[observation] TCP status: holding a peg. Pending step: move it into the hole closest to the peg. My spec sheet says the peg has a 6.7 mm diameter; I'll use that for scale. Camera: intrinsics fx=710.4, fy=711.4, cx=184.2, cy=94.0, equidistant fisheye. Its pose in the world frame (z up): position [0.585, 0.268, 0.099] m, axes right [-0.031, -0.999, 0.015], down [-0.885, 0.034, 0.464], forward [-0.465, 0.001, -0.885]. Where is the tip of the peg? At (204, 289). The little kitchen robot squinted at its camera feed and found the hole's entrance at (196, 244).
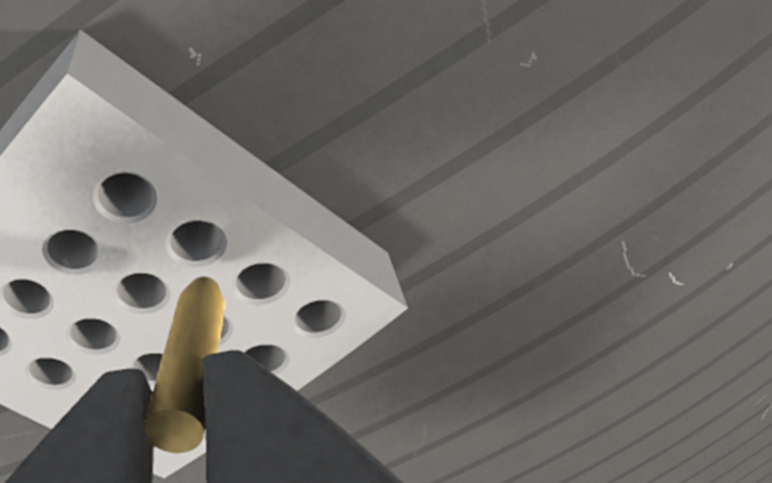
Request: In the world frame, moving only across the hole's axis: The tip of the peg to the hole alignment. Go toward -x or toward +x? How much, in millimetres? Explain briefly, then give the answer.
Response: Move to the right ≈ -0.9 mm, along [0.02, -1.00, 0.00]
Move further from the camera ≈ -3.1 mm, along [-1.00, -0.02, 0.00]
x: -0.9 × 0.02 + -3.1 × -1.0 = 3.1 mm
Final answer: 3.1 mm +x
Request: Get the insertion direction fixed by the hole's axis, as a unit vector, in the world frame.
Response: [0.00, 0.00, -1.00]
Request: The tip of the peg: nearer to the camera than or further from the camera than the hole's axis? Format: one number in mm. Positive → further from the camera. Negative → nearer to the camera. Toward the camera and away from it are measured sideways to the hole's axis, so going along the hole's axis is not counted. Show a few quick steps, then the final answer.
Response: Tip at (204, 289), hole at (196, 244)
Gap along the axis ≈ 7.0 mm
Pushed straight in, it lands at (202, 258)
Its miss has a component of 15.2 px further from the camera
Scale that way ≈ 4.94 px/mm
Offset = 15.2 / 4.94 = 3.1 mm
Final answer: 3.1
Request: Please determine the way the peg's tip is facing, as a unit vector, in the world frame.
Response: [-0.21, -0.14, -0.97]
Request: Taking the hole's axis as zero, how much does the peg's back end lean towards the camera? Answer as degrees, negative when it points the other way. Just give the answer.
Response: 13
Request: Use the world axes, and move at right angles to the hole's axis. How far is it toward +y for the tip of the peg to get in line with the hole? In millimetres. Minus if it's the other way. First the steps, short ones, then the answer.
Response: Move to the right ≈ -0.9 mm, along [0.02, -1.00, 0.00]
Move further from the camera ≈ -3.1 mm, along [-1.00, -0.02, 0.00]
y: -0.9 × -1.0 + -3.1 × -0.02 = 1.0 mm
Final answer: 1.0
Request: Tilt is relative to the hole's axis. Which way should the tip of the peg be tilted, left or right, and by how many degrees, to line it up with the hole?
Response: Left, 8 degrees
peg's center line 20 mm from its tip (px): (186, 372)
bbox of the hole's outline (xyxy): [169, 223, 222, 263]
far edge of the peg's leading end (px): (204, 302)
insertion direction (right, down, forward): [-0.01, -0.46, 0.89]
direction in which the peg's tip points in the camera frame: [0.13, -0.26, 0.96]
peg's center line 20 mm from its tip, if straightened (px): (210, 396)
